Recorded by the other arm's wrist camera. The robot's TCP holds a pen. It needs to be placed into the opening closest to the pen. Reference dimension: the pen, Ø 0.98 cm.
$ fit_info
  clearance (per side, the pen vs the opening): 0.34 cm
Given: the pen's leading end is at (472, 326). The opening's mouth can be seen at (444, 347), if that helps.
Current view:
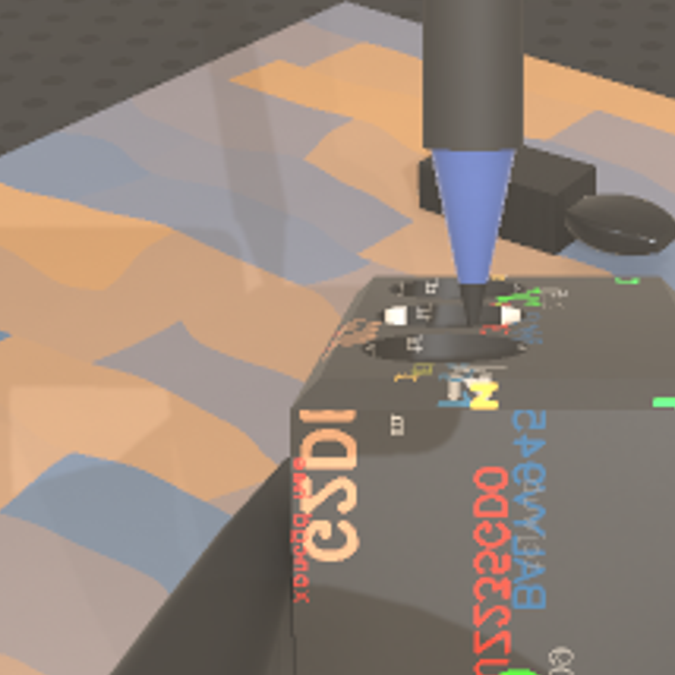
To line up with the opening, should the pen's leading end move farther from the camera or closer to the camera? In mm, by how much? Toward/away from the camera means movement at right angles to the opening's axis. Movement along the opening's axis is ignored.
closer, 4 mm
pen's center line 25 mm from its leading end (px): (473, 73)
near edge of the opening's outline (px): (443, 363)
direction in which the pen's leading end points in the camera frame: [0.00, 0.99, 0.14]
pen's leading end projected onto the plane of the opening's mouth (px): (472, 341)
